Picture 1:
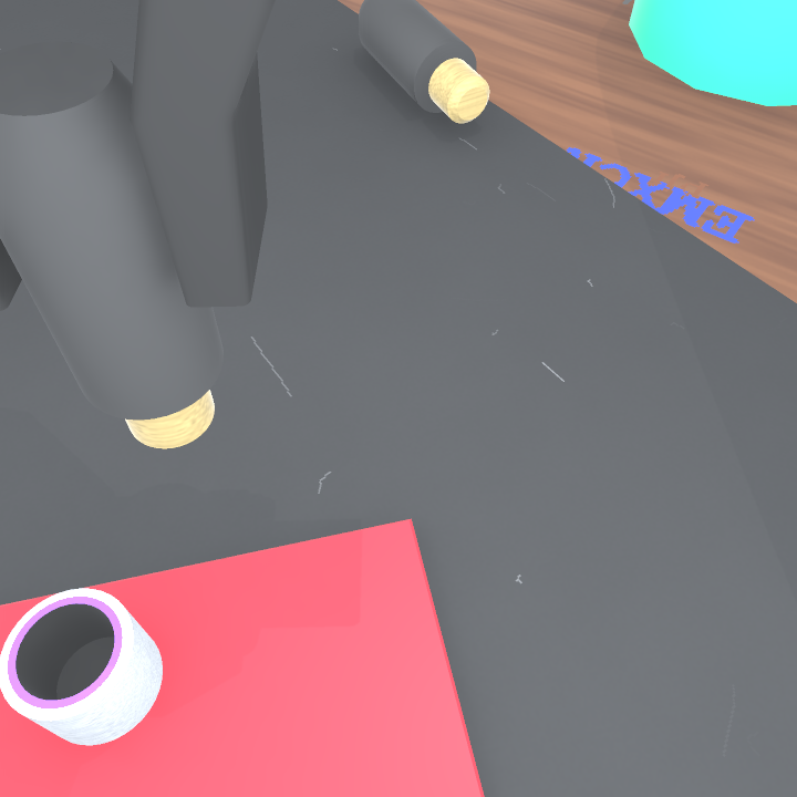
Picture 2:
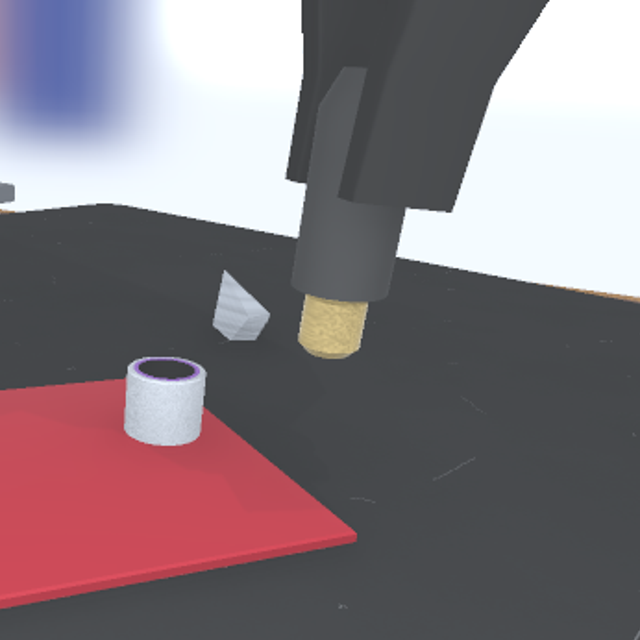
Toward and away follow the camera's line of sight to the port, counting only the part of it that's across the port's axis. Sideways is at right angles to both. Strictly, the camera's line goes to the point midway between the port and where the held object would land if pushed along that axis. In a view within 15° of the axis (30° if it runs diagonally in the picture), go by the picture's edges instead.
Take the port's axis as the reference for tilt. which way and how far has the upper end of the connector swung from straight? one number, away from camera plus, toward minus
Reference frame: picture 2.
-2°

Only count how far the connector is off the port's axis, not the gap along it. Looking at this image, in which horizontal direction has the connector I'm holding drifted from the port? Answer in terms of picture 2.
To the right.

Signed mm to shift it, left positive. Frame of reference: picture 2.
34.1 mm

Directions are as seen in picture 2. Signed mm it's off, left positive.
-34.1 mm
